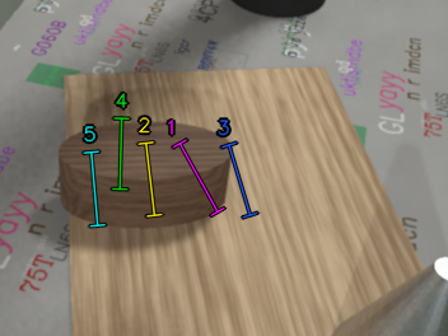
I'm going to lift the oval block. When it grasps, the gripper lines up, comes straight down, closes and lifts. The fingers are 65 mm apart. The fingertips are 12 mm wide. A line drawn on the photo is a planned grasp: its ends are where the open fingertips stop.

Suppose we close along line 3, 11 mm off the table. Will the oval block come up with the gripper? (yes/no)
no
